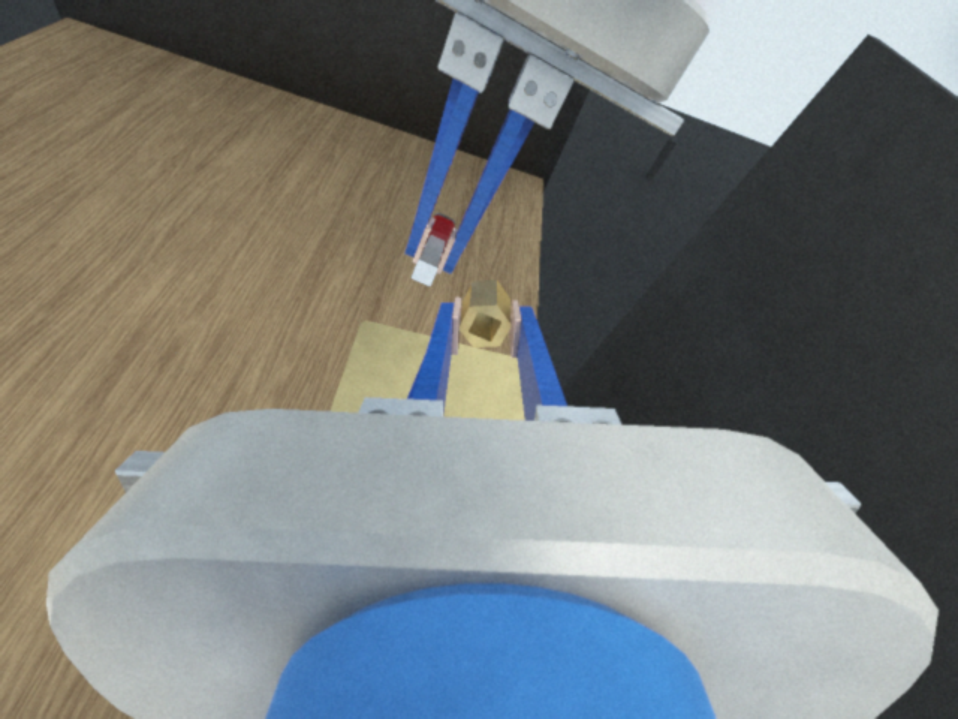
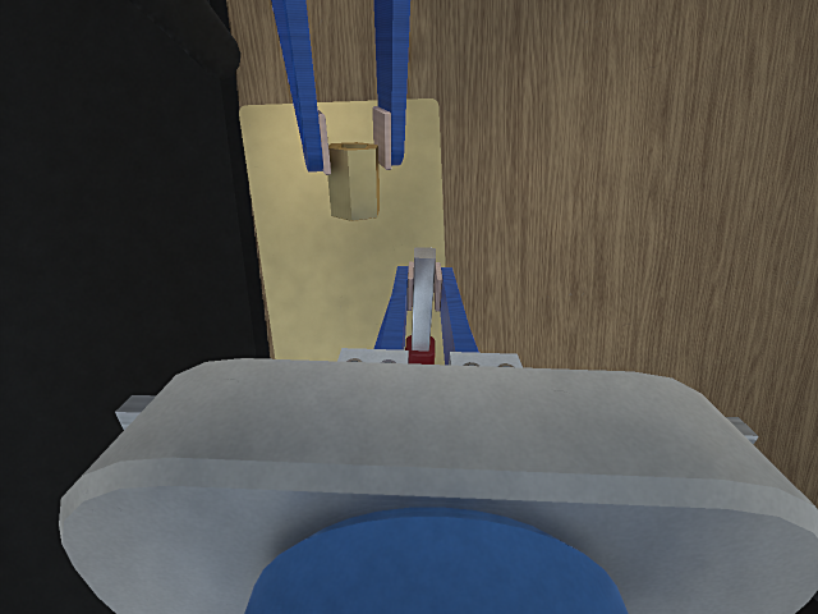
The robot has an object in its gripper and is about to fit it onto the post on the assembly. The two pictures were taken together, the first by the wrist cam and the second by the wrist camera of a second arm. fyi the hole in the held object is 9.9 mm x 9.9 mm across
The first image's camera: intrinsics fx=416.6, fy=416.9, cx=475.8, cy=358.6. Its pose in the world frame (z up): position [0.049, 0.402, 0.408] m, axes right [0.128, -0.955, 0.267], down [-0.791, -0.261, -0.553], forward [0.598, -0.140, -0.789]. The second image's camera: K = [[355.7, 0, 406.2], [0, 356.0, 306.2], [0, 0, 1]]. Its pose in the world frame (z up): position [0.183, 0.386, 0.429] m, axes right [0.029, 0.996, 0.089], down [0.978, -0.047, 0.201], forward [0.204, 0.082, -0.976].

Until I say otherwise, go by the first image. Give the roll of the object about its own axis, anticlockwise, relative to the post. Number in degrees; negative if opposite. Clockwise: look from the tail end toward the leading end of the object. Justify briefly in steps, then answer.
Across its leading end, its midline runs from (467, 291) to (504, 307)
Matched to the post, that would run from (467, 291) to (504, 307)
So it's rolled about 0°
Answer: 0
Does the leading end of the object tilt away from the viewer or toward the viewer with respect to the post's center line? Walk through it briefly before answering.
Leading end at (486, 299)
20 mm back along its center line: (485, 321)
If it were straight, that would be at (487, 317)
The difference has a component of 4.6 px away from the viewer
At about 2.44 px/mm, that's 4.6 / 2.44 = 1.9 mm
Its tail end leans asin(1.9 / 20) = 5° that way, so its leading end points toward the viewer
Answer: Toward
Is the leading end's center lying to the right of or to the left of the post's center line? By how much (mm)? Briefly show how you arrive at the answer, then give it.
Leading end at (486, 299), post at (424, 273)
Gap along the axis ≈ 20.4 mm
Pushed straight on, it lands at (485, 284)
Its miss has a component of 62.0 px to the right
Scale that way ≈ 2.16 px/mm
Offset = 62.0 / 2.16 = 28.7 mm
Answer: 28.7 mm right
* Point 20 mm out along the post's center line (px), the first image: (419, 286)
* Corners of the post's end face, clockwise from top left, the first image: (418, 259), (437, 268), (430, 286), (411, 278)
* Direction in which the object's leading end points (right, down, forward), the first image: [0.04, -0.54, 0.84]
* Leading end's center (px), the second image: (356, 213)
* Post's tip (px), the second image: (425, 252)
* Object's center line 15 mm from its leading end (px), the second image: (354, 173)
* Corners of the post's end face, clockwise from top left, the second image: (414, 247), (435, 247), (436, 258), (414, 257)
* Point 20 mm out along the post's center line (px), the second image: (427, 209)
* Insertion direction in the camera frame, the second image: [-0.01, 0.79, 0.61]
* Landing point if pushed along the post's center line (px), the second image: (359, 258)
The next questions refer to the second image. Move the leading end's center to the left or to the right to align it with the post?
Right
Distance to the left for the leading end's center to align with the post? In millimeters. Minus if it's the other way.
-28.3
